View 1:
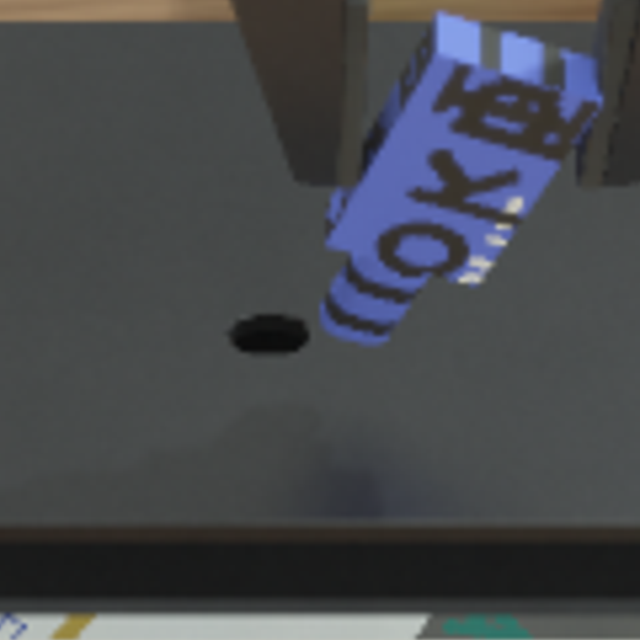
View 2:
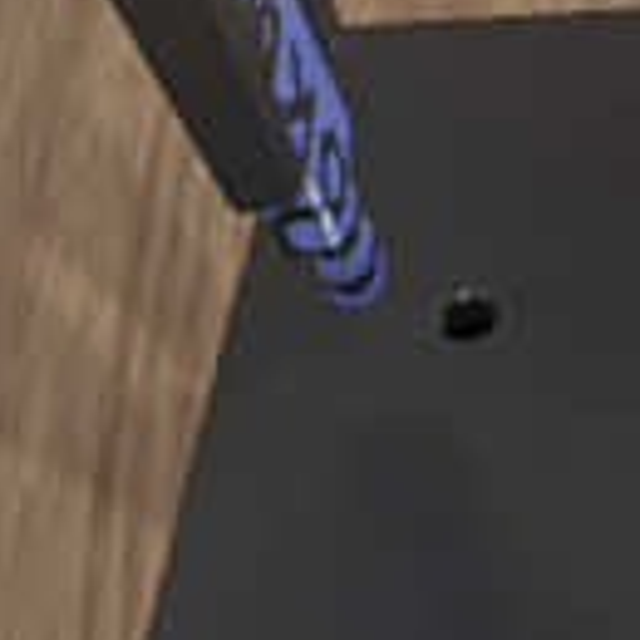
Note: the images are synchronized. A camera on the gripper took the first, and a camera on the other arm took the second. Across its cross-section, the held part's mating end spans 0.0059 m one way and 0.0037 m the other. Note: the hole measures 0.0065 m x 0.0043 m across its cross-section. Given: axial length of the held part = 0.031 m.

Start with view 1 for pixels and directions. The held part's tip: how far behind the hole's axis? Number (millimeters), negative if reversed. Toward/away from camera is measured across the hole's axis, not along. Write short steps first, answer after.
View 1: tip at (353, 322), hole at (269, 333)
View 2: tip at (358, 275), hole at (468, 317)
Let g be the gap along the axis, d the offset away from view 1's camera, and s the offset to the right in view 1
s ≈ 6.7 mm
In view 1 it looks 0.8 mm out along the axis: 0.68 g + 0.74 d - 0.02 s = 0.8
In view 2 it looks 4.1 mm out along the axis: 0.84 g - 0.1 d - 0.54 s = 4.1
Solving: g = 8.4 mm, d = -6.5 mm
Answer: -6.5
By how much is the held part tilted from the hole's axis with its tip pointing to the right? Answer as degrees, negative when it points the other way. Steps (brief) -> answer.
Tip at (353, 322)
30 mm back along its center line: (513, 68)
If it were straight, that would be at (365, 13)
The difference has a component of 147.9 px to the right
At about 15.16 px/mm, that's 147.9 / 15.16 = 9.8 mm
Its tail end leans asin(9.8 / 30) = 19° that way, so its tip points to the left
Answer: -19
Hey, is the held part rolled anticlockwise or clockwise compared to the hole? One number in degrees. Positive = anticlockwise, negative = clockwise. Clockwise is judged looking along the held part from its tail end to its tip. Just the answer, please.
-3
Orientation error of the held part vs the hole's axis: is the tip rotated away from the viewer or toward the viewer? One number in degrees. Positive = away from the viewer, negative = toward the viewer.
6
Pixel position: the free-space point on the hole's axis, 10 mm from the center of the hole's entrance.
(268, 247)
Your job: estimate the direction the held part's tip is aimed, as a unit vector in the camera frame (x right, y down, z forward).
[-0.32, 0.54, 0.78]
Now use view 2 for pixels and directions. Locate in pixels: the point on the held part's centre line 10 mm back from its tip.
(318, 190)
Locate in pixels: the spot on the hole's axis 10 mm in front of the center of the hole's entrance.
(452, 207)
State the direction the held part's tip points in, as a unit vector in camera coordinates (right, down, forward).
[0.19, 0.51, 0.84]
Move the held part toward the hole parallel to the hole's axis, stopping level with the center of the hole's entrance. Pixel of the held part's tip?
(375, 369)
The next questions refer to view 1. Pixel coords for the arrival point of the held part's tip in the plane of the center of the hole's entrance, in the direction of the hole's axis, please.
(351, 394)
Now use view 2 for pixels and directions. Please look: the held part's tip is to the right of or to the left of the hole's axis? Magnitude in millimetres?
Left, 7.8 mm
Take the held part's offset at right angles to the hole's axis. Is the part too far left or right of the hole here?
left
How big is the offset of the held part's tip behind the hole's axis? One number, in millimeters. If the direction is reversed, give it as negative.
-5.3
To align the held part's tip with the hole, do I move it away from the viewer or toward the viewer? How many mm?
Away, 5.3 mm
